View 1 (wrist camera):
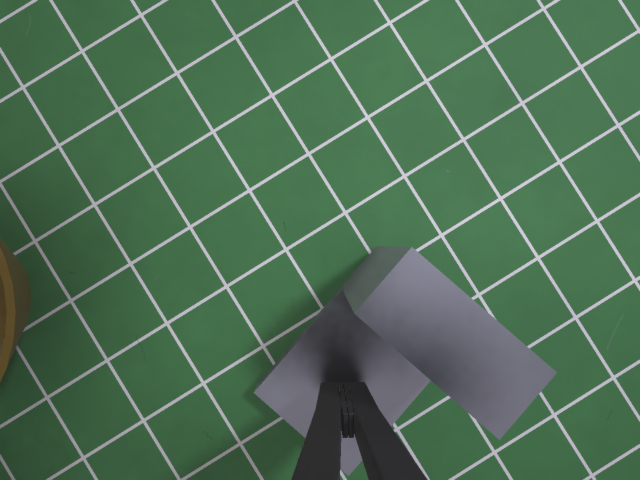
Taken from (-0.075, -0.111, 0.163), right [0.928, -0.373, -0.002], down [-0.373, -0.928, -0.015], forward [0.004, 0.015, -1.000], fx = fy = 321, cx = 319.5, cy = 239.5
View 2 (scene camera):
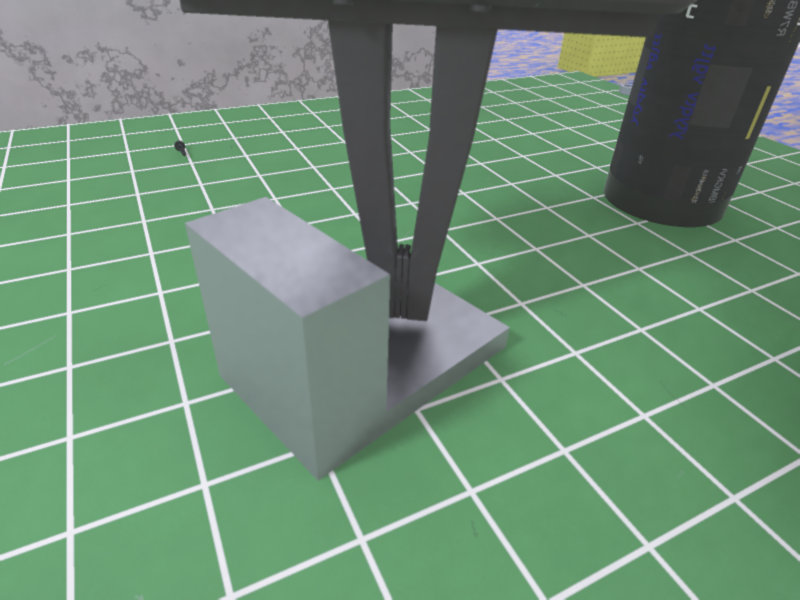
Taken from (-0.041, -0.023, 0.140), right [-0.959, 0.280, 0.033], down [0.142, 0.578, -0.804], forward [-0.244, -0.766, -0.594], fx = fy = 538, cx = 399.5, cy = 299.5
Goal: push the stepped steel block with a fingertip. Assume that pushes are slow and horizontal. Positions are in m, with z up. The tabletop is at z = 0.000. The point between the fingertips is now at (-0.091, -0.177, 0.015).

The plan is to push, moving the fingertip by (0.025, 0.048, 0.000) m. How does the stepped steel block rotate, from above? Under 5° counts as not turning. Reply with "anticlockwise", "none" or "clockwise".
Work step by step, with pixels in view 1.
The push goes from (343, 392) to (355, 272).
In view 1, it goes mostly up.
The center of mass is at (398, 337). Projected to the push's height, it's at (394, 332).
The push's line passes left of the center of mass.
Pushing up, left of the center of mass, turns it clockwise.
Answer: clockwise
